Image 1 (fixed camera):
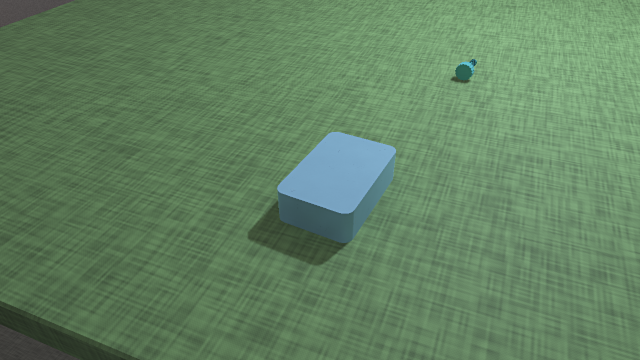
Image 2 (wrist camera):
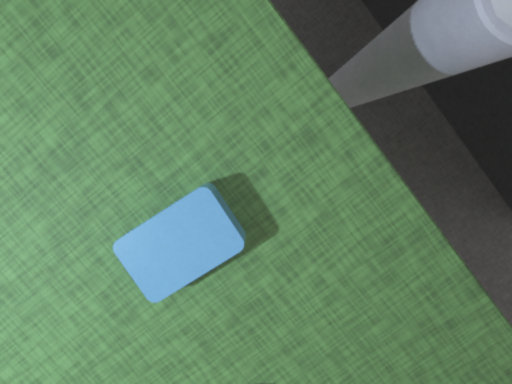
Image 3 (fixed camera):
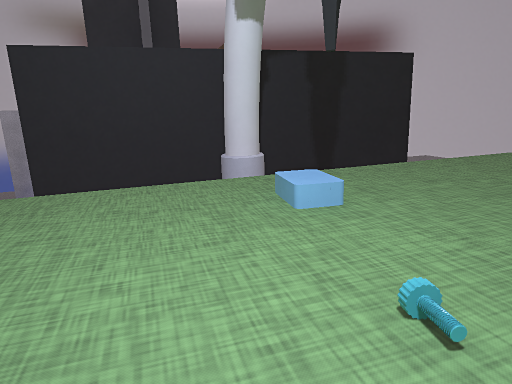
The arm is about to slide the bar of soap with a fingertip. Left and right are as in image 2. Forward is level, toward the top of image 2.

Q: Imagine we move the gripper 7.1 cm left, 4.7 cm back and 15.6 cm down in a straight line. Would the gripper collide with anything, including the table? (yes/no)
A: no
